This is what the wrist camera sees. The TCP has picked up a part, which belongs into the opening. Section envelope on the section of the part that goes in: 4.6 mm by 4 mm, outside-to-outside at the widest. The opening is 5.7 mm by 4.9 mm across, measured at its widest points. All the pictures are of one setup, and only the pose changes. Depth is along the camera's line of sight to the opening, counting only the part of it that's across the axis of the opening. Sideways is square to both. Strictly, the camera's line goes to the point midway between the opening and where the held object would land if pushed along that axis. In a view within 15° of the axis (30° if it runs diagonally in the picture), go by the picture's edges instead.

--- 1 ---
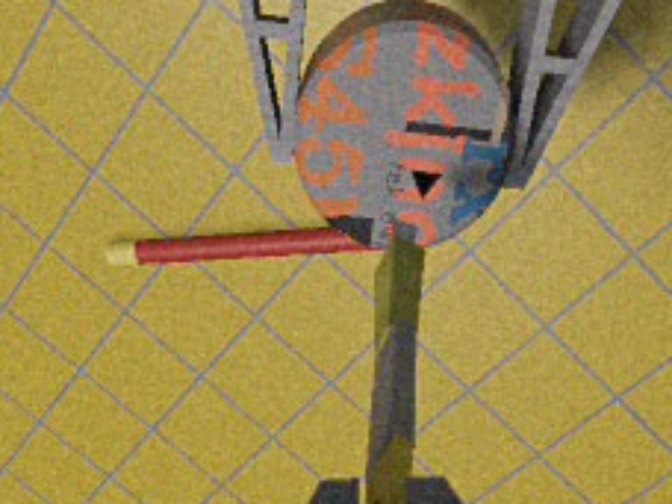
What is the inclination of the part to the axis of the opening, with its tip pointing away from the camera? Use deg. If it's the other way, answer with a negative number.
0.6
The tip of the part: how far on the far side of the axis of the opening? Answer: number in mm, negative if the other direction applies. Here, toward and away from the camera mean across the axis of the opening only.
-1.6
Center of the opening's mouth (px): (425, 181)
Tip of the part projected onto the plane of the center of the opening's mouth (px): (396, 178)
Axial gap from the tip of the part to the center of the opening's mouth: 24.5 mm

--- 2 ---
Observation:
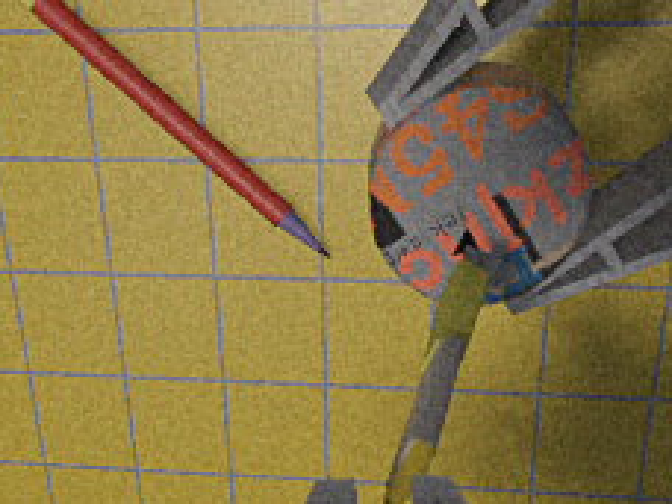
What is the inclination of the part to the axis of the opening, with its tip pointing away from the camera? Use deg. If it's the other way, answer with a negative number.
6.5
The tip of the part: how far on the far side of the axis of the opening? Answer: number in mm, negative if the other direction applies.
-6.8
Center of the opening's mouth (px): (467, 245)
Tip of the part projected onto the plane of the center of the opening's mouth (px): (464, 211)
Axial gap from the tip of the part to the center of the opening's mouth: 20.5 mm

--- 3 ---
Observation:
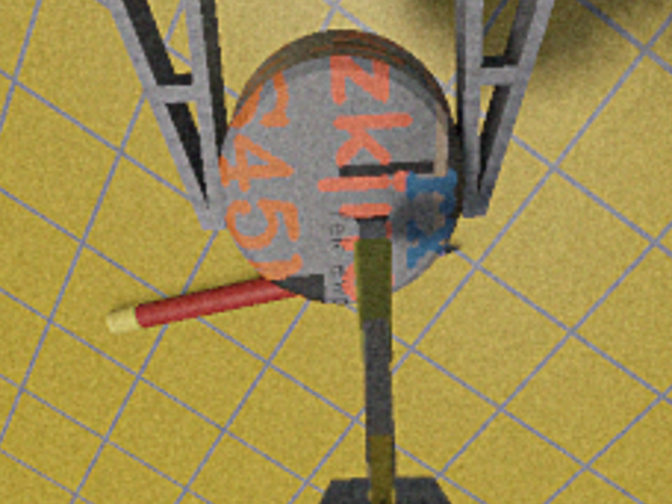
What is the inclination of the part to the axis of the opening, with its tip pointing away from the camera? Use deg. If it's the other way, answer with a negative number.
0.0
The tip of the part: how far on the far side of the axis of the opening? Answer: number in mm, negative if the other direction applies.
0.0
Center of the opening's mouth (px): (371, 226)
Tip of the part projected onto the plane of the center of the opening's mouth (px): (371, 226)
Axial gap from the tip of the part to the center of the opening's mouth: 0.1 mm

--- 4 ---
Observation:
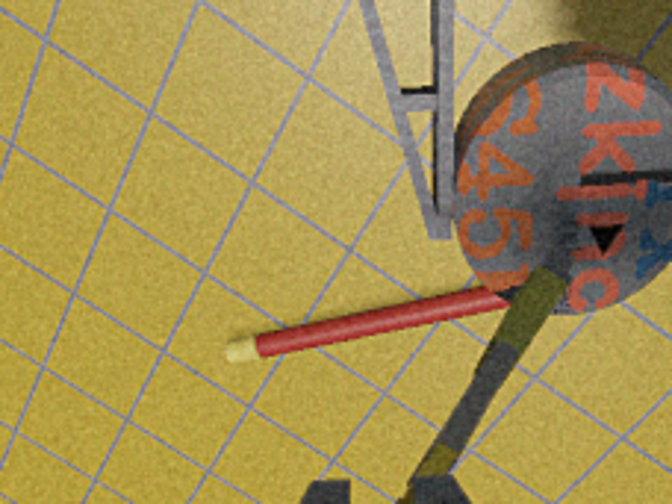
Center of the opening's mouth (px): (605, 235)
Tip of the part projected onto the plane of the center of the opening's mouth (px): (554, 253)
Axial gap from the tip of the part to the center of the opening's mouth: 4.2 mm

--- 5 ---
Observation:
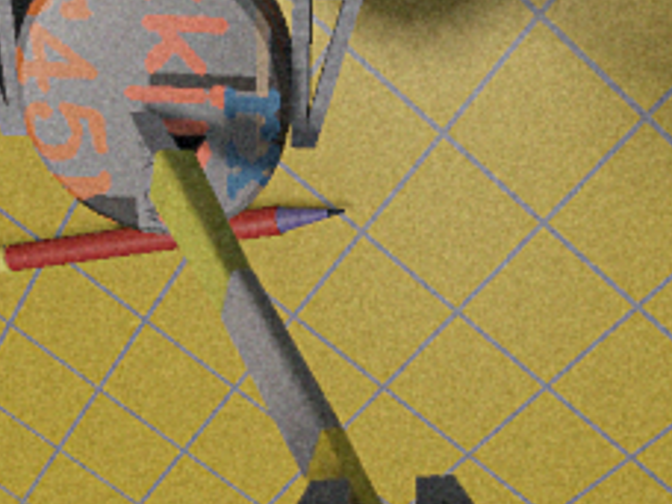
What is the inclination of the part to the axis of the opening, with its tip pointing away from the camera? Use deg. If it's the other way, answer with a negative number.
-0.8
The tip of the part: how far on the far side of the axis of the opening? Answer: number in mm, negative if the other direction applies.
-0.9
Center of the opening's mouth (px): (187, 146)
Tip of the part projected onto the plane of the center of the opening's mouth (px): (144, 115)
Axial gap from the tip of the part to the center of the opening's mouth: 2.4 mm
